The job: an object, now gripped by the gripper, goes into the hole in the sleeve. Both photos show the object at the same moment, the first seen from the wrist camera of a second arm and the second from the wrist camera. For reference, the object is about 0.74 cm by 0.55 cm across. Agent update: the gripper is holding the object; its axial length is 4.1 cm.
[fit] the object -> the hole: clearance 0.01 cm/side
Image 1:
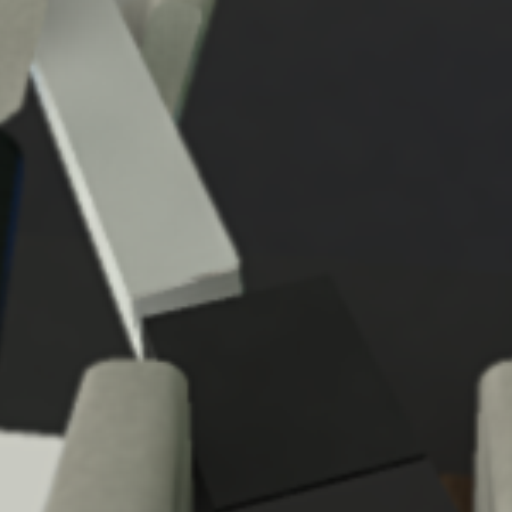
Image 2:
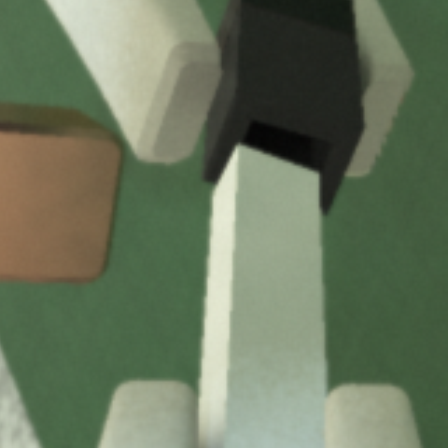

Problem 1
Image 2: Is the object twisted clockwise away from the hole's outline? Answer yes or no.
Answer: Yes
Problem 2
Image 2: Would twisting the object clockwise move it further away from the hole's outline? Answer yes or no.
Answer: Yes
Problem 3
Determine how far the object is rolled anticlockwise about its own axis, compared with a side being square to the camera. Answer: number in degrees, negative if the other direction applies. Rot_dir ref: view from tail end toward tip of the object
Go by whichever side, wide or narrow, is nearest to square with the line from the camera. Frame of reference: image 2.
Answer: -22
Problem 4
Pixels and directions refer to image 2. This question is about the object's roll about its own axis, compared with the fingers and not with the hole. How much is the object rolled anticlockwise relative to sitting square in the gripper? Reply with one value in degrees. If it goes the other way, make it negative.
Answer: -22
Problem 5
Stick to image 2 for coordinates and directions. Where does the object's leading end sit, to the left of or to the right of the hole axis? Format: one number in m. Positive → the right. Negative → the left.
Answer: -0.0014
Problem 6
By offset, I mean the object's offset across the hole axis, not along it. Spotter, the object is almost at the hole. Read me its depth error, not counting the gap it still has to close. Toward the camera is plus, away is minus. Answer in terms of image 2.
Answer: +0.8 mm
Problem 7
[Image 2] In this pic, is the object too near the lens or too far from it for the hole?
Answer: Too near
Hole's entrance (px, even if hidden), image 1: (236, 354)
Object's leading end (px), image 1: (190, 314)
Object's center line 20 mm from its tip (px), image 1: (117, 143)
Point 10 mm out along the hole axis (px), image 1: (193, 257)
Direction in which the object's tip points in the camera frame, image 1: [0.33, 0.41, -0.85]
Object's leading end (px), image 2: (265, 181)
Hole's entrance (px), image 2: (282, 157)
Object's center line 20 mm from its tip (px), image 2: (263, 336)
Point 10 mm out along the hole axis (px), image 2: (282, 224)
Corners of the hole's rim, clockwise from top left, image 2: (251, 119), (334, 143), (312, 193), (231, 170)
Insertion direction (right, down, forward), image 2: [0.02, -0.45, 0.89]
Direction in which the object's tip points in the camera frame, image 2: [0.02, -0.45, 0.89]
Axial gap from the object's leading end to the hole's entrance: 0.0050 m
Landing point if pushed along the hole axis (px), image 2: (266, 149)
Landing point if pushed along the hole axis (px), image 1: (212, 364)
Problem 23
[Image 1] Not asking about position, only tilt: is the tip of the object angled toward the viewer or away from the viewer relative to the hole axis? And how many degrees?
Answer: 0°
